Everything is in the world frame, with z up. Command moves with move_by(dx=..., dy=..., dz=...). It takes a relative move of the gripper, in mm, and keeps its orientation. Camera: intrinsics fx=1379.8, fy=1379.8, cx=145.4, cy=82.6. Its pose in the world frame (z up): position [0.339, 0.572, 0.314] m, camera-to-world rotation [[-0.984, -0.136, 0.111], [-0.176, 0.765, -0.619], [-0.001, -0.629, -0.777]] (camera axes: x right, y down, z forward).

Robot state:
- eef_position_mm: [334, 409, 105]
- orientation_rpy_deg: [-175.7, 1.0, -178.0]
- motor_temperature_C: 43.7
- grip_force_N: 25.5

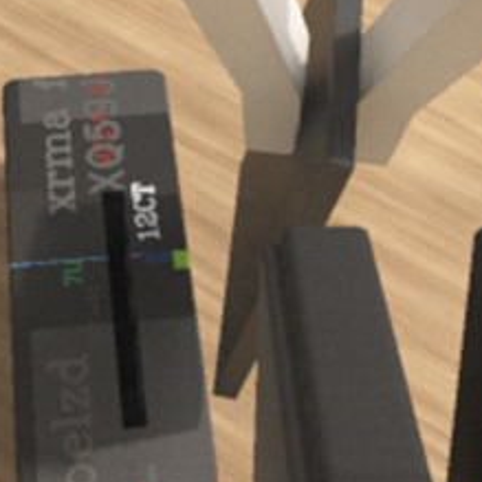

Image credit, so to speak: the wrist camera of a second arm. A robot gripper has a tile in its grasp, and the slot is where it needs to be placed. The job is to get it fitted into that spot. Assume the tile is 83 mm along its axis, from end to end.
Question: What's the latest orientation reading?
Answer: [-175.7, 1.0, -178.0]
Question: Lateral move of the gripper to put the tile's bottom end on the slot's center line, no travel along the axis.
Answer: move_by(dx=25, dy=6, dz=0)
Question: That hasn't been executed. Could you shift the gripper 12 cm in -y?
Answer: move_by(dx=0, dy=-120, dz=0)
